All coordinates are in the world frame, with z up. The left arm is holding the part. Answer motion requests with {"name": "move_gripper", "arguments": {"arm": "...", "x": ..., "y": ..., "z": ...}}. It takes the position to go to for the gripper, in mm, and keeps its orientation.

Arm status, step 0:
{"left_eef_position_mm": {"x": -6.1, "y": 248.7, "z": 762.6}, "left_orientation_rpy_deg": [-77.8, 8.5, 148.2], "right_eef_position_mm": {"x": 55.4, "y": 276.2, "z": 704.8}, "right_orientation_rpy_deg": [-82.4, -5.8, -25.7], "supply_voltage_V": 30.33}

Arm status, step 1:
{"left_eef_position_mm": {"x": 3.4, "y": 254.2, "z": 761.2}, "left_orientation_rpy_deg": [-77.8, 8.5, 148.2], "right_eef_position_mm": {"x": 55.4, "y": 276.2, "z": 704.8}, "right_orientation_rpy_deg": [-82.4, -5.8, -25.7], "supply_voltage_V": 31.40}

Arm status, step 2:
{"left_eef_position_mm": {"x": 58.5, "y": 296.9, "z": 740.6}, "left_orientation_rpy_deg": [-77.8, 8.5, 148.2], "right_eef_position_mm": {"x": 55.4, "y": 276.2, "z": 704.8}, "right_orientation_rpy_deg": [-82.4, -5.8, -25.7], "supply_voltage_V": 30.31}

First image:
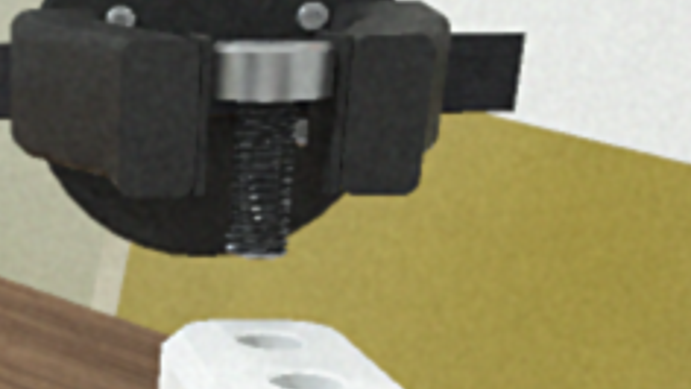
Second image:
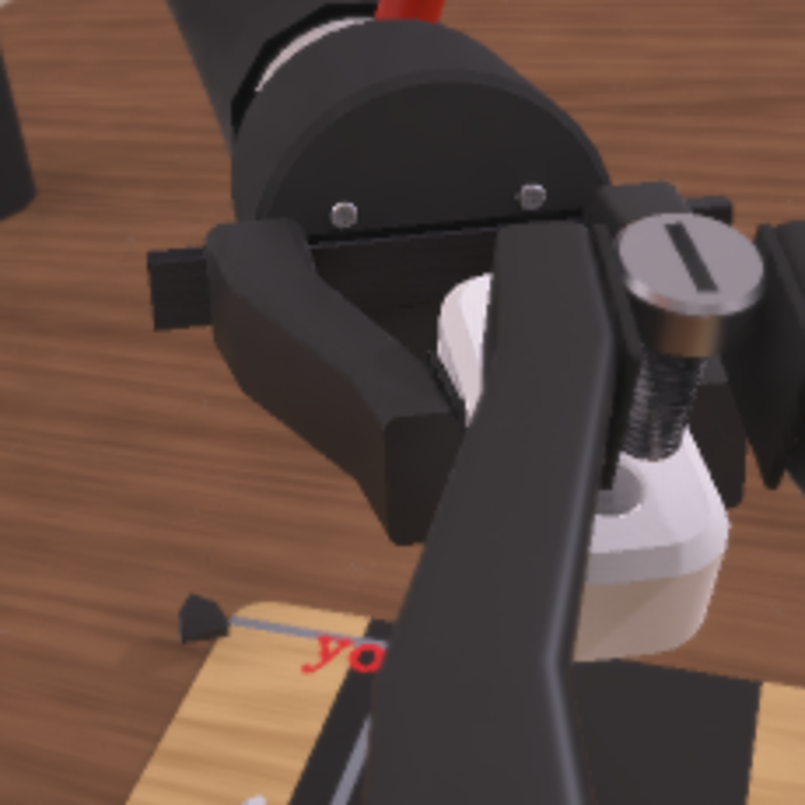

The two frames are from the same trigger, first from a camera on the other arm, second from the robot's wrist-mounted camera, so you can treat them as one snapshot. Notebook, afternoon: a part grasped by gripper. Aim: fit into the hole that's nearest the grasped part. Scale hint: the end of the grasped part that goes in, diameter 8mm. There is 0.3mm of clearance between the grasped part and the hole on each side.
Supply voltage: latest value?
30.31 V
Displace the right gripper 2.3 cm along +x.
{"name": "move_gripper", "arguments": {"arm": "right", "x": 78.4, "y": 276.2, "z": 704.8}}
